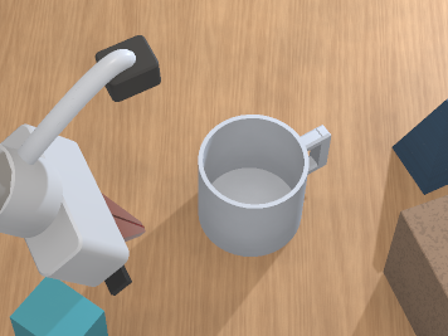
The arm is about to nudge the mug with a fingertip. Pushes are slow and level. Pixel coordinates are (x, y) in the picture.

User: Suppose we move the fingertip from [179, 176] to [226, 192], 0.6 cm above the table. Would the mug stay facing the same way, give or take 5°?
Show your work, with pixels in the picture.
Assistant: In the picture, it goes mostly right.
The center of mass is at [257, 187]. Projected to the push's height, it's at [256, 203].
The push's line passes through the center of mass.
Pushing right, through the center of mass, slides it with almost no turn.
Answer: Yes.
